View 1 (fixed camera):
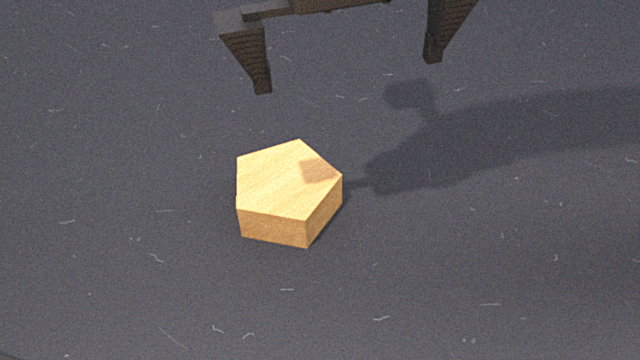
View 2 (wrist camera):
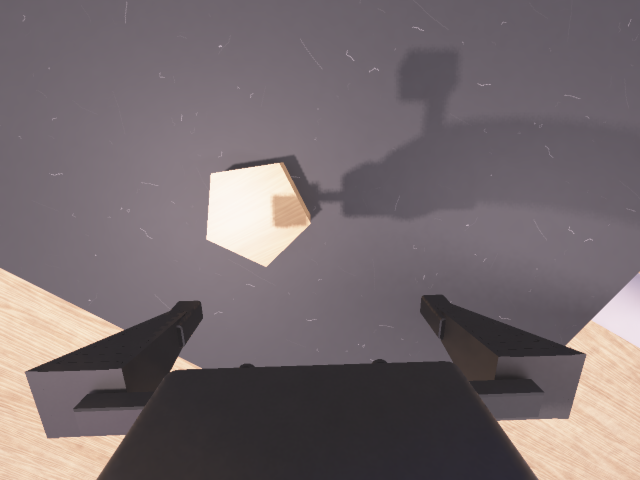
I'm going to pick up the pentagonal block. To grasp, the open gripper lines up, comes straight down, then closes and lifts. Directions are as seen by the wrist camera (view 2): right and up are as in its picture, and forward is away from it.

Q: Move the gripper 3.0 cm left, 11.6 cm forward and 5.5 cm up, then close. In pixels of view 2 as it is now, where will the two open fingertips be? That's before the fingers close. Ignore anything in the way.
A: [221, 212] and [338, 210]

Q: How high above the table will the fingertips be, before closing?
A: 1.7 cm

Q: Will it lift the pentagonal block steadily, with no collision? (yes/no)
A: no
